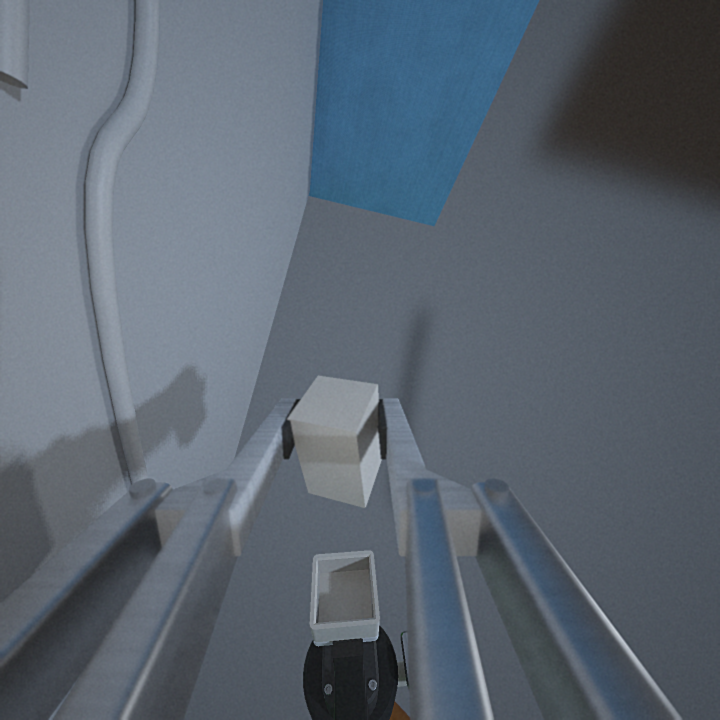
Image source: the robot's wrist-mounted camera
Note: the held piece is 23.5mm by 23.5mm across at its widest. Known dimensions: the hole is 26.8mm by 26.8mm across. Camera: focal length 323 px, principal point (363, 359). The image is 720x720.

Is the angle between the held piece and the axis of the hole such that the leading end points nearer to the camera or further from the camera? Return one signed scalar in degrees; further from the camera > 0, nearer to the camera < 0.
0
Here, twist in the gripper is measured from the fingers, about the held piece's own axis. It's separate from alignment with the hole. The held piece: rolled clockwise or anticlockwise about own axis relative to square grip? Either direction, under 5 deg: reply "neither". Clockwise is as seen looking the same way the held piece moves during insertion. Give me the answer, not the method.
clockwise
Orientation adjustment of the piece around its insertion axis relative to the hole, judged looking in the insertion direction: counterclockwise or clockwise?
counterclockwise
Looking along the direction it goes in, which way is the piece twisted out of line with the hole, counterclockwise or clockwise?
It's twisted 22° clockwise out of line.
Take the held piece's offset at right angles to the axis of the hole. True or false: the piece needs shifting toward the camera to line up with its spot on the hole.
True
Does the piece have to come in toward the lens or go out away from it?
in
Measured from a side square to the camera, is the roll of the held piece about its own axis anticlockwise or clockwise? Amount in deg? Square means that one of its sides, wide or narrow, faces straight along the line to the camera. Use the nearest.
clockwise, 28 deg
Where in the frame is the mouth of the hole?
(344, 586)
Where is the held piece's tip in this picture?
(346, 474)
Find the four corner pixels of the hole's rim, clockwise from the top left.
(318, 559), (368, 555), (373, 616), (315, 622)
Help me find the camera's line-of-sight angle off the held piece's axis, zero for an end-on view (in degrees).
37 deg
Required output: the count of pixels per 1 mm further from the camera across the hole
2.3
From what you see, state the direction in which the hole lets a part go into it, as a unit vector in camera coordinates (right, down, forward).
[0.00, 0.83, 0.56]
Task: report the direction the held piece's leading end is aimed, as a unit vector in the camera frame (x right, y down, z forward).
[0.07, 0.82, 0.56]
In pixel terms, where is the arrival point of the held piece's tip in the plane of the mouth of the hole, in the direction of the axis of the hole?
(350, 558)
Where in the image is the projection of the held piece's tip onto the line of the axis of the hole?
(338, 504)
